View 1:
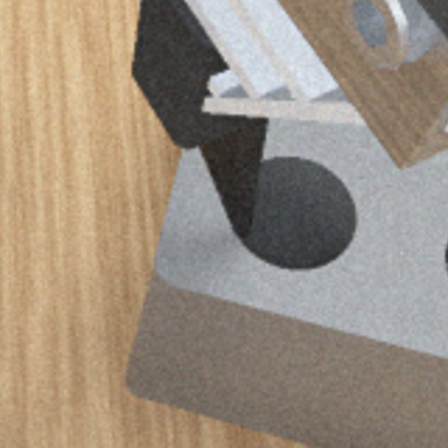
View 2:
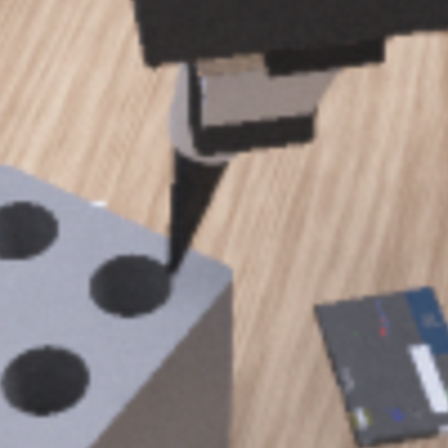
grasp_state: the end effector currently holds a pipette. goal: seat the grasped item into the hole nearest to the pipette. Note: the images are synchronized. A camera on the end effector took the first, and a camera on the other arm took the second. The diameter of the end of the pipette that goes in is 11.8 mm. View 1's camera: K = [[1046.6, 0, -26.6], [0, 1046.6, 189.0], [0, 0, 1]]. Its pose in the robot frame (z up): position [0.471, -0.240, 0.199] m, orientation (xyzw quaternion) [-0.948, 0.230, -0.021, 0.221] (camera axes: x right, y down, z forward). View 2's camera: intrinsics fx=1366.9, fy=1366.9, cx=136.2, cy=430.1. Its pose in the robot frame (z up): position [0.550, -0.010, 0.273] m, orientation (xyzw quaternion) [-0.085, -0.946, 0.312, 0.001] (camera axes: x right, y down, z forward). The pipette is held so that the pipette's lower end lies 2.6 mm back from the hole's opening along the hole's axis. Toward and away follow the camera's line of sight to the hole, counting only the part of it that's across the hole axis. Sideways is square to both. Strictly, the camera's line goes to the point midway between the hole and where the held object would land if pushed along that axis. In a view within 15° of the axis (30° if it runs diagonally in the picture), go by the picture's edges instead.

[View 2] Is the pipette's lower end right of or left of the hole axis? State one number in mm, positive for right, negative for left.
9
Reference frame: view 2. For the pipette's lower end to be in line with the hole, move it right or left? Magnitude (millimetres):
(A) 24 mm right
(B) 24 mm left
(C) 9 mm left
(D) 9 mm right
C
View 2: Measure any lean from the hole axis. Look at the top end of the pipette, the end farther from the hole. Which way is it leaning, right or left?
Right
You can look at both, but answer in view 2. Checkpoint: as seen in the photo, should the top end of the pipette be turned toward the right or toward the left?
left
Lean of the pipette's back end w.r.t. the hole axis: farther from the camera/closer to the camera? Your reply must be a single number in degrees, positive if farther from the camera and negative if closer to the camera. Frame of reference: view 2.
-7.7
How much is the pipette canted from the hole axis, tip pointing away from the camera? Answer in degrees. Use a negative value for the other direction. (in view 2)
7.7
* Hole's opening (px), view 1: [292, 211]
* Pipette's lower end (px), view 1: [241, 229]
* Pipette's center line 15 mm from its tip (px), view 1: [235, 177]
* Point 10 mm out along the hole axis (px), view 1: [308, 181]
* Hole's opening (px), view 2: [130, 285]
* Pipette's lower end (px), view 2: [172, 271]
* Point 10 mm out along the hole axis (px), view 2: [128, 251]
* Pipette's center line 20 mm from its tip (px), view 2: [187, 211]
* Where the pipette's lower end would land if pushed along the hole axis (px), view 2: [172, 279]
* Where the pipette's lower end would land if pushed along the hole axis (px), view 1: [238, 237]
